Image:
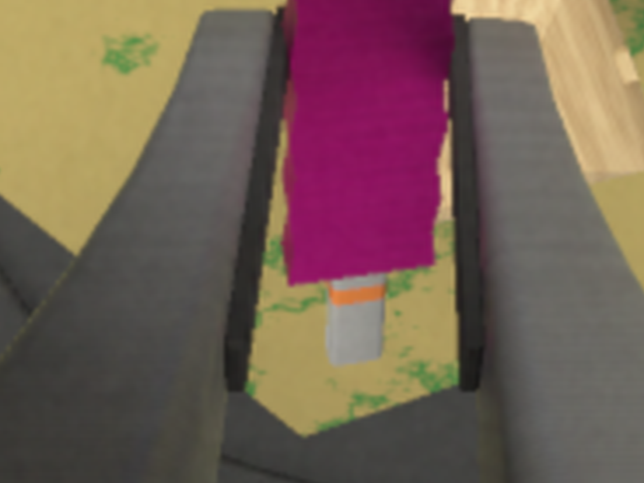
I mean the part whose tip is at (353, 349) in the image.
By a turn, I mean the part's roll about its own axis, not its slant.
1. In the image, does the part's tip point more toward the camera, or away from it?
Away
